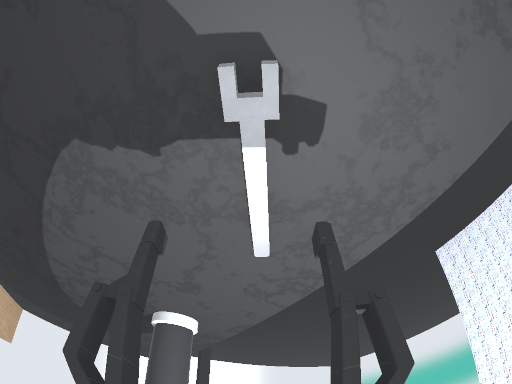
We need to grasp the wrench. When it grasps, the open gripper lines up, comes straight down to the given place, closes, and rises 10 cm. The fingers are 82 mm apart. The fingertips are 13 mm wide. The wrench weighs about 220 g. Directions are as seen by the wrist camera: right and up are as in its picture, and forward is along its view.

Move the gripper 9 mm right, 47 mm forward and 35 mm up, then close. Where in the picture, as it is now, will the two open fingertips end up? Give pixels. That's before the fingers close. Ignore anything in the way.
(199, 172) and (311, 173)

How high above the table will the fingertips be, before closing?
6 mm

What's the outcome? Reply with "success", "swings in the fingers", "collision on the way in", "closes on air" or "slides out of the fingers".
success

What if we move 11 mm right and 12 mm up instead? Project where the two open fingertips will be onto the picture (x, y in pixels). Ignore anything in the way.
(184, 208) and (334, 208)

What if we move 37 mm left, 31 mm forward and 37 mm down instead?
(135, 270) and (246, 277)

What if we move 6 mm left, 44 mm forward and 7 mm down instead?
(178, 230) and (291, 231)

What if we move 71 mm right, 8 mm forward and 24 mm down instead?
(290, 268) and (409, 259)

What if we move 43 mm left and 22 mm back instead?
(80, 231) and (228, 239)

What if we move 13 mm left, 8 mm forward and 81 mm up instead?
(154, 96) and (287, 91)

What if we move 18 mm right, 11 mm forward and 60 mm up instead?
(201, 126) and (337, 128)

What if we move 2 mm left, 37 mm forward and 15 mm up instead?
(180, 200) and (298, 201)
